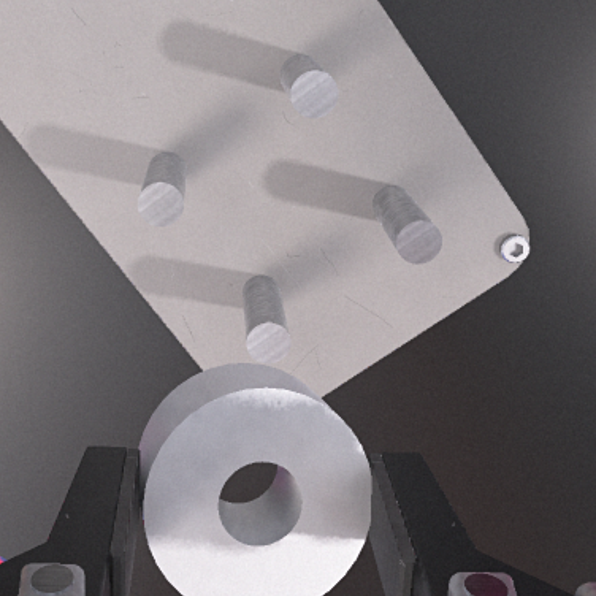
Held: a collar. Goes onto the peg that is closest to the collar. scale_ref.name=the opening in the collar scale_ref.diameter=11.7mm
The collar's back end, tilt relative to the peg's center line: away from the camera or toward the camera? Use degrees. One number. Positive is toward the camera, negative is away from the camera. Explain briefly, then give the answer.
Leading end at [240, 465]
10 mm back along its center line: [252, 489]
If it were straight, that would be at [242, 504]
The difference has a component of 12.4 px toward the camera
At about 6.15 px/mm, that's 12.4 / 6.15 = 2.0 mm
Its back end leans asin(2.0 / 10) = 12° that way, so its leading end points away from the camera
So: 12
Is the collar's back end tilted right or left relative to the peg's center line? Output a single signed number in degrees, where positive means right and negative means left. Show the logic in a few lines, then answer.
Leading end at [240, 465]
10 mm back along its center line: [252, 489]
If it were straight, that would be at [242, 504]
The difference has a component of 12.1 px right
At about 7.02 px/mm, that's 12.1 / 7.02 = 1.7 mm
Its back end leans asin(1.7 / 10) = 10° that way, so its leading end points left
So: 10
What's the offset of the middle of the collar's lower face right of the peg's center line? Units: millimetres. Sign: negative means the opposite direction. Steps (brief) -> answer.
Leading end at [240, 465], peg at [268, 343]
Gap along the axis ≈ 43.4 mm
Pushed straight on, it lands at [233, 346]
Its miss has a component of 35.3 px left
Scale that way ≈ 5.0 px/mm
Offset = 35.3 / 5.0 = 7.1 mm
So: -7.1
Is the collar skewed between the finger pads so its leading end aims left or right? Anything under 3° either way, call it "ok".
left
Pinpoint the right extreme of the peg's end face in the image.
[290, 341]
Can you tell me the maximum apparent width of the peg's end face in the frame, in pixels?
44 px
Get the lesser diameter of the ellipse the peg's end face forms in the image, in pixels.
41 px
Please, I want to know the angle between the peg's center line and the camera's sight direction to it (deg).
25°
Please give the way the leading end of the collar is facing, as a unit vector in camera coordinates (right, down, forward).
[-0.14, -0.05, 0.99]
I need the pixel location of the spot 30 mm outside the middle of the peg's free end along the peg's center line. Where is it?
[279, 418]
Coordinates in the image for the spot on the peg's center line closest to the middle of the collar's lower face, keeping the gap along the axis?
[286, 462]
